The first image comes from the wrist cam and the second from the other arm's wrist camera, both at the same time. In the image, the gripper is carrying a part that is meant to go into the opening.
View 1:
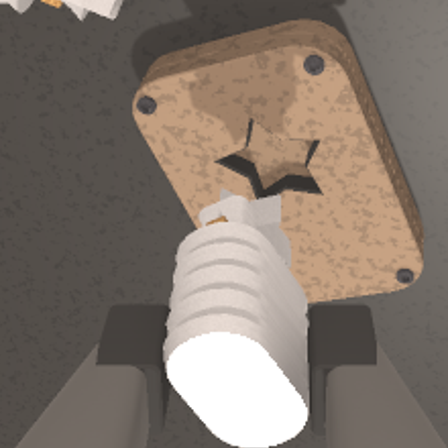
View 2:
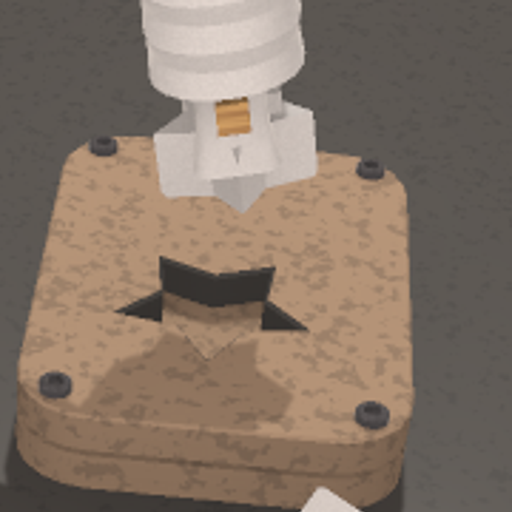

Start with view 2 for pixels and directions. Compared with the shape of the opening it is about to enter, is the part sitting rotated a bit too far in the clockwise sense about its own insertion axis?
No
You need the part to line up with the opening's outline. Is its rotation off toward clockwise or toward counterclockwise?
It's off toward counterclockwise.
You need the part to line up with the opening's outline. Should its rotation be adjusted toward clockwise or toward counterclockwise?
It should be adjusted toward clockwise.
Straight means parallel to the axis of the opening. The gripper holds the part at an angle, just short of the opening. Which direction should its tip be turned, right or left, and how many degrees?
Left, 11 degrees
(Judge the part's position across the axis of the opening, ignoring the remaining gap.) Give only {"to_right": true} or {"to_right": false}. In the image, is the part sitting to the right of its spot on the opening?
{"to_right": true}
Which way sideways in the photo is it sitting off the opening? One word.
right
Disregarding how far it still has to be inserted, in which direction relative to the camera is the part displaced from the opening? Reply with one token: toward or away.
toward
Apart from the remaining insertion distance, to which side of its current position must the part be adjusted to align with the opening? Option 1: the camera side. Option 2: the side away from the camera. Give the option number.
2
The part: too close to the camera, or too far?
Too close
